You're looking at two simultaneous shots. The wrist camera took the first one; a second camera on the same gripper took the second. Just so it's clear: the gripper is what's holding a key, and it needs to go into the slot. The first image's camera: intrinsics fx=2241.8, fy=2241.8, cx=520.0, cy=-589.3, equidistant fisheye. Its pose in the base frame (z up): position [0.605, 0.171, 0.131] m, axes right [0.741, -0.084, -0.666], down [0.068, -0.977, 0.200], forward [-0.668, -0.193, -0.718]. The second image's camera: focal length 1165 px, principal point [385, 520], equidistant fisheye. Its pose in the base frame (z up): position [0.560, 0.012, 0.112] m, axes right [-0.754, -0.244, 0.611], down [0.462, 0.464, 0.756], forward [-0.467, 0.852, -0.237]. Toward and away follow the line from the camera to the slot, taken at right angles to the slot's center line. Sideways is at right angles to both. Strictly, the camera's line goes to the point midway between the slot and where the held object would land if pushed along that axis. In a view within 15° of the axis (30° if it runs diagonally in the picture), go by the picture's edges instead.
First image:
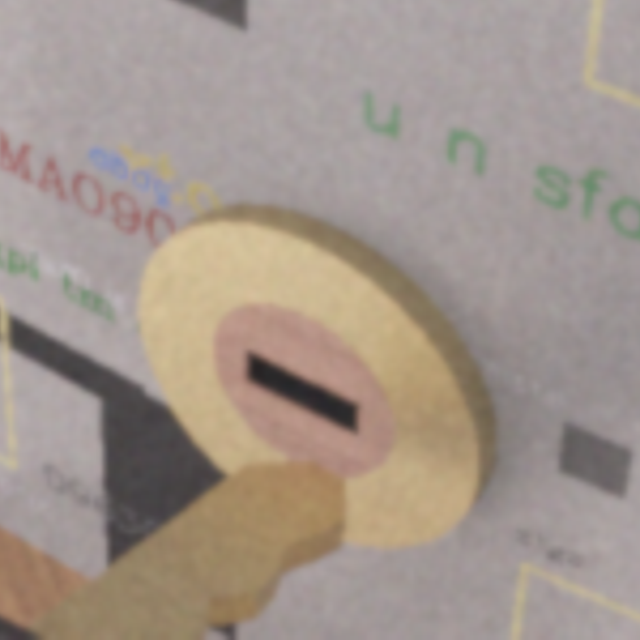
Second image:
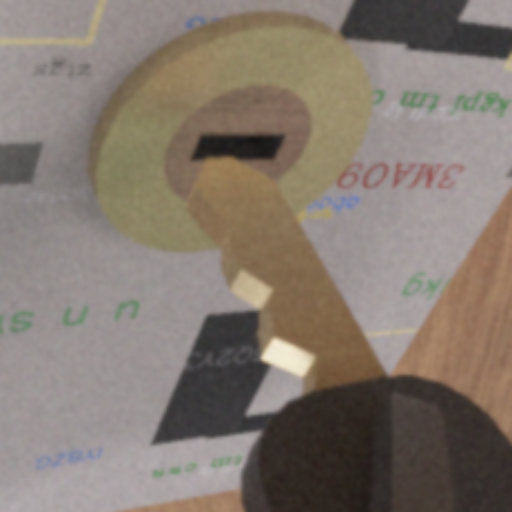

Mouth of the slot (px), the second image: [238, 147]
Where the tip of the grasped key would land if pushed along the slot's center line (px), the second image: [193, 133]
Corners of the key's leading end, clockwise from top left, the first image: [313, 460], [344, 478], [341, 506], [310, 489]
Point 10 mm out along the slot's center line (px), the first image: [212, 480]
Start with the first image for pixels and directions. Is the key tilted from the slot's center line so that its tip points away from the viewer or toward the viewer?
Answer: Away
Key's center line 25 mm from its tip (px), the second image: [349, 411]
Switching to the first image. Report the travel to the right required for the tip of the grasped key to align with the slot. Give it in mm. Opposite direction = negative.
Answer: -5
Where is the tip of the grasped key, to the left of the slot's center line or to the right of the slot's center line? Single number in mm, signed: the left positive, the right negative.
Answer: -5
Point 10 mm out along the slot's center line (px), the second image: [283, 223]
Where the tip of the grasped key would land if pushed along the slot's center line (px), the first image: [367, 441]
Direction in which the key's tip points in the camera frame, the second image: [-0.46, -0.85, 0.27]
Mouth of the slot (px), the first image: [302, 391]
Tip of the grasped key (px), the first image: [327, 483]
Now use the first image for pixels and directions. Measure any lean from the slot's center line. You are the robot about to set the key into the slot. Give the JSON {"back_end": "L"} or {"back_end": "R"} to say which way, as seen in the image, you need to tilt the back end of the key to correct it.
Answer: {"back_end": "R"}
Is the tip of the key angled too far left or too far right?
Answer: Too far right
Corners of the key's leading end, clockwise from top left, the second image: [206, 159], [231, 157], [220, 178], [195, 180]
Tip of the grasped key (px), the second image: [213, 168]
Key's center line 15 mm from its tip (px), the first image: [174, 605]
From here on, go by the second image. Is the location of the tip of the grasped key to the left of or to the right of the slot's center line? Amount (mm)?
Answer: Left, 3 mm
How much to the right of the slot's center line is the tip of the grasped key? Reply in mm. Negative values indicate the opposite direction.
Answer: -3
